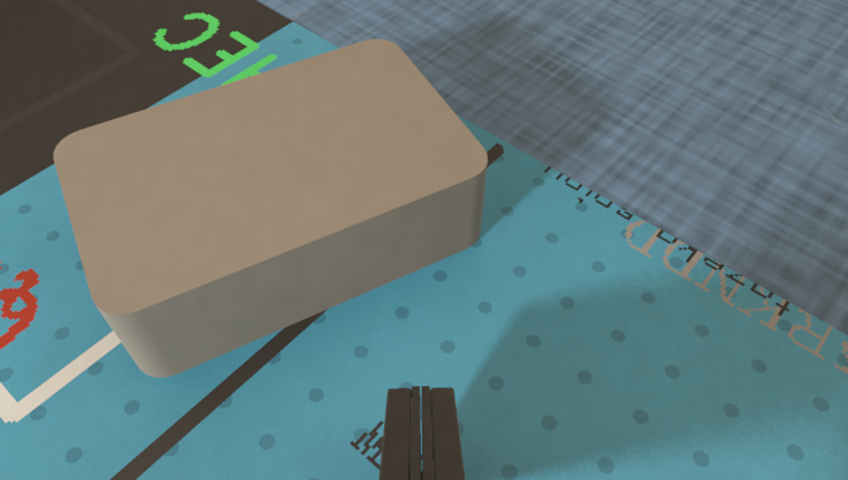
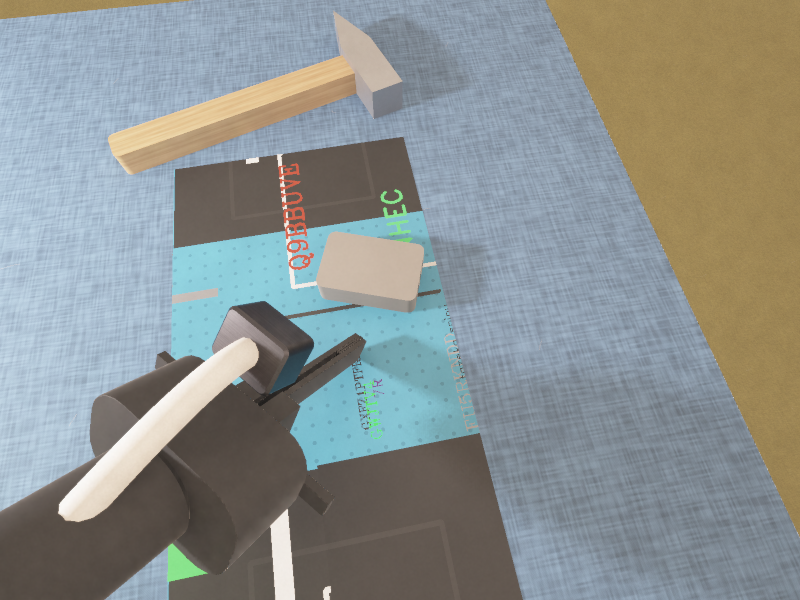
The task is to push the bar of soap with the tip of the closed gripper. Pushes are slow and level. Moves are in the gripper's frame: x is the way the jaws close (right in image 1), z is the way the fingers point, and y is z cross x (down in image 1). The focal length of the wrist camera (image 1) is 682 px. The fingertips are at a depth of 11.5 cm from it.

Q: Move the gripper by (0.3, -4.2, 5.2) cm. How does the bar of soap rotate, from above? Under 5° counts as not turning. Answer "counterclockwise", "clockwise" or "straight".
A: counterclockwise

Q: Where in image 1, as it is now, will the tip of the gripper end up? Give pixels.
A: (428, 159)

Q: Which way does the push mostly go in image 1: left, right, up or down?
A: up

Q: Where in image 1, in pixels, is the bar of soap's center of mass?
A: (279, 191)

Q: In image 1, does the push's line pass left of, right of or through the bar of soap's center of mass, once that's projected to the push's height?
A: Right of it
